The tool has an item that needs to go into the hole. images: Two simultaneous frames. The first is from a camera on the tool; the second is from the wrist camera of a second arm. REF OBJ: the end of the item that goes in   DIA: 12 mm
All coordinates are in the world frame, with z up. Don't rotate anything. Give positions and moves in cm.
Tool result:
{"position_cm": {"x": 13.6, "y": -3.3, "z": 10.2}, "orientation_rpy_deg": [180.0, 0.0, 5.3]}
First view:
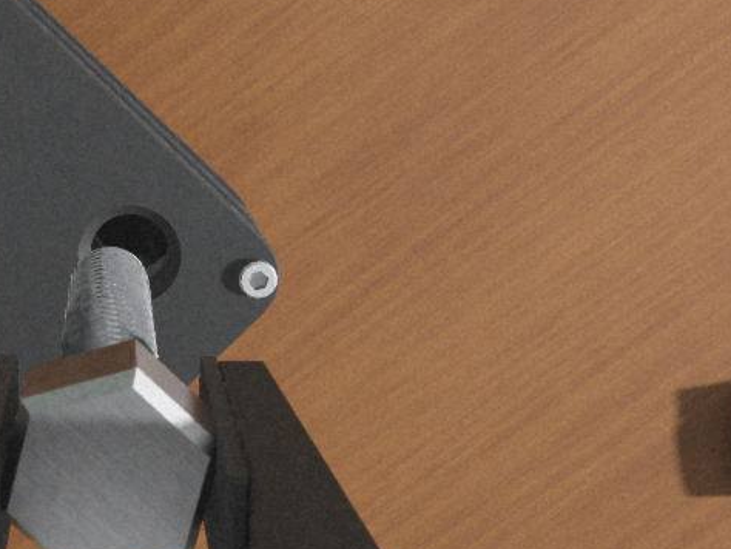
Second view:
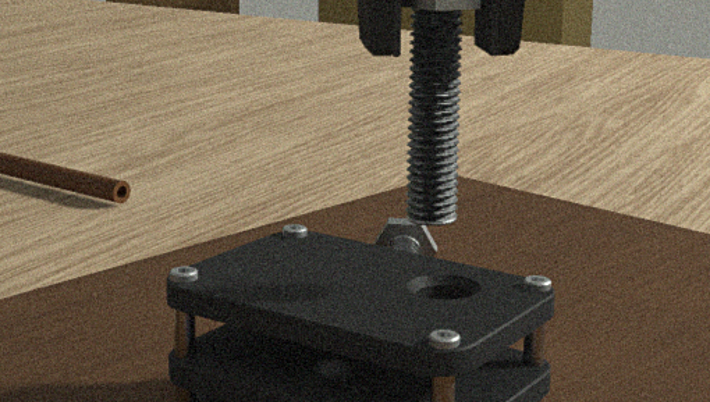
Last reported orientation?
[180.0, 0.0, 5.3]
